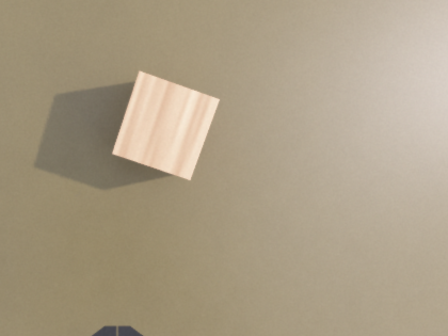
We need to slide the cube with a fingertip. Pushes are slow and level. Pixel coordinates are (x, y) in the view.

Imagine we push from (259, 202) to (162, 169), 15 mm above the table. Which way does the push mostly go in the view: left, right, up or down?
left

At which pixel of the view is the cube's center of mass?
(161, 127)

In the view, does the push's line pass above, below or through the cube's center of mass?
Below it

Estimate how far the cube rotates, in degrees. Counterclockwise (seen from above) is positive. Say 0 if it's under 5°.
-40
